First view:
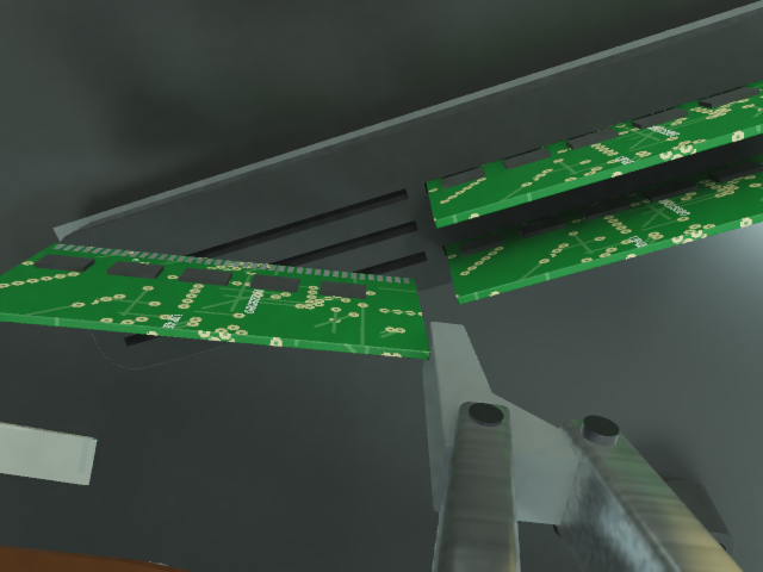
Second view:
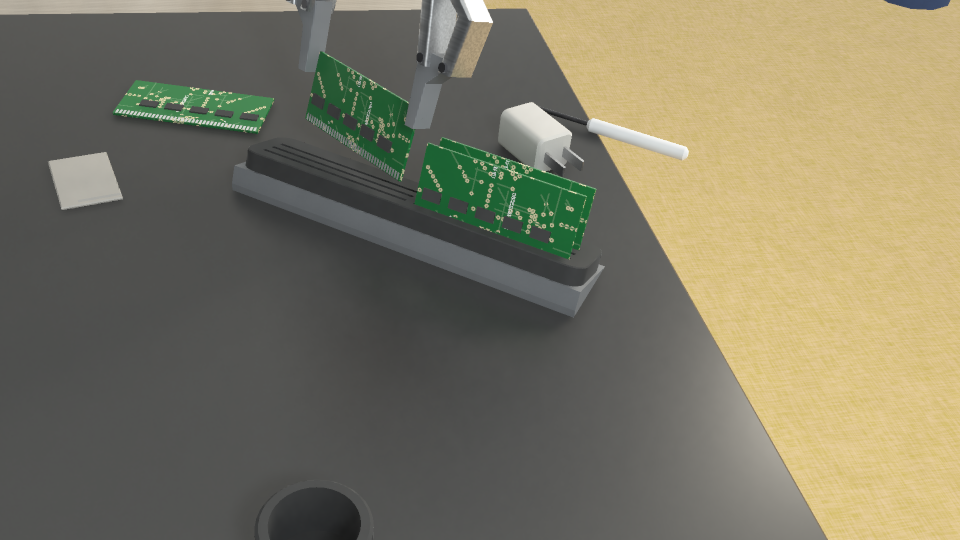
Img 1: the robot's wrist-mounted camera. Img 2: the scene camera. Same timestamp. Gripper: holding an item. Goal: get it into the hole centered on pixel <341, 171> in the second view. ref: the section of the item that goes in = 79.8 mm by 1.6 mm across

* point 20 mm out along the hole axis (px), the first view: (238, 305)
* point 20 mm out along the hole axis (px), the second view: (348, 133)
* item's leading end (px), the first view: (237, 264)
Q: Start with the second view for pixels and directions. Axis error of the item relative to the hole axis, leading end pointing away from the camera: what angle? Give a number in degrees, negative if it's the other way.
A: 1
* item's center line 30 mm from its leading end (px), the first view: (204, 318)
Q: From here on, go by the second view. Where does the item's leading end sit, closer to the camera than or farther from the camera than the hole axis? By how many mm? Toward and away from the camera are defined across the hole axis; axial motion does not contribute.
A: farther, 5.6 mm
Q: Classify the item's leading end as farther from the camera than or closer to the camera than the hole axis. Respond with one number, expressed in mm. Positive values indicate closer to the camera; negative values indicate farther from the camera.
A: -5.6
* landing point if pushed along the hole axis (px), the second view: (347, 168)
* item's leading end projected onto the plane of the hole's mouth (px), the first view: (248, 249)
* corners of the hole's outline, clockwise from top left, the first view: (112, 310), (411, 221), (414, 231), (116, 318)
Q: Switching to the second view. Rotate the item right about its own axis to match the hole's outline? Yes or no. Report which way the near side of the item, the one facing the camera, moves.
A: yes
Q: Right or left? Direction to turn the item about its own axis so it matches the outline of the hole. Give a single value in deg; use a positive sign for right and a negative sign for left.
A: 24
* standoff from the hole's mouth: 10.7 mm
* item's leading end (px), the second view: (351, 148)
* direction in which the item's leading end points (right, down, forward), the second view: [-0.27, 0.88, 0.38]
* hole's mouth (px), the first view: (258, 272)
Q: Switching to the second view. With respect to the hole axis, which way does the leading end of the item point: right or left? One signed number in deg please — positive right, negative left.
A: -3
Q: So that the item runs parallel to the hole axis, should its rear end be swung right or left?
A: left
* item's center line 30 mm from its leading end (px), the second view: (364, 91)
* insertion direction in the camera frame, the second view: [-0.22, 0.90, 0.37]
